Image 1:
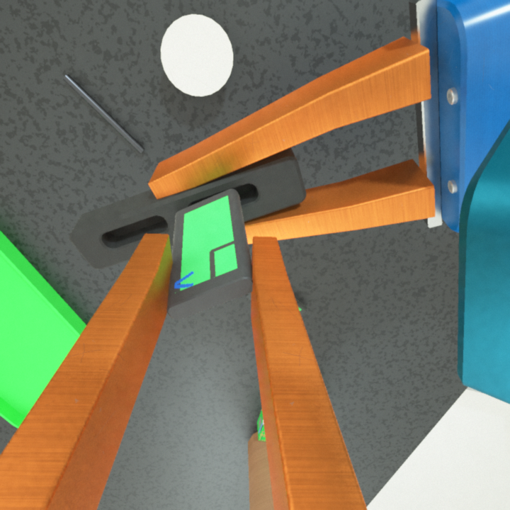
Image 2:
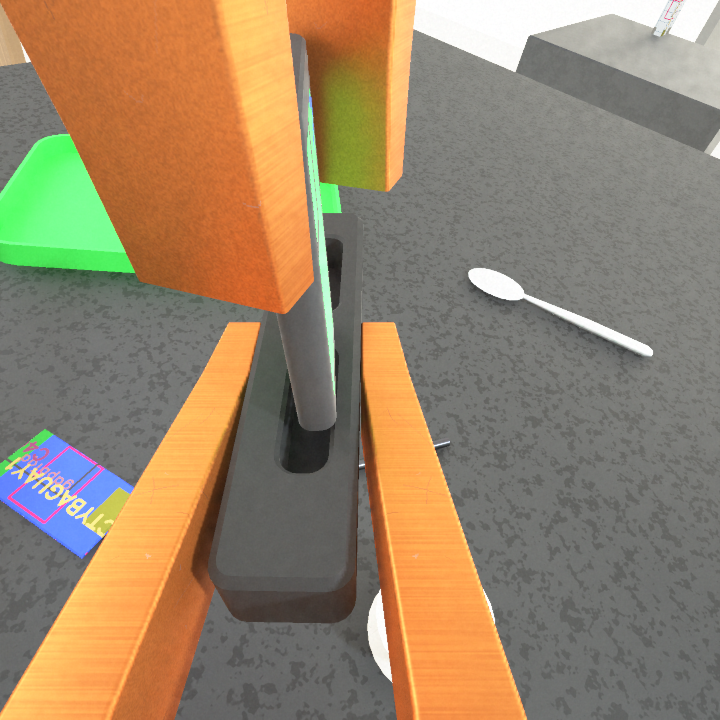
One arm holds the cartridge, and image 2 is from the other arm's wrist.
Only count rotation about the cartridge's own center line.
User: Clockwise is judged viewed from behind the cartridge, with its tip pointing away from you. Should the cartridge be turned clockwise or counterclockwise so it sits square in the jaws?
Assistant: Clockwise
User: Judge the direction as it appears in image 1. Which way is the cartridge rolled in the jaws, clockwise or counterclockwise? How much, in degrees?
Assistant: 24.2 degrees counterclockwise
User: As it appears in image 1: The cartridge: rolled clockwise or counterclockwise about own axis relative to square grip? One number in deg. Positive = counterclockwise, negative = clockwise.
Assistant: 24.2
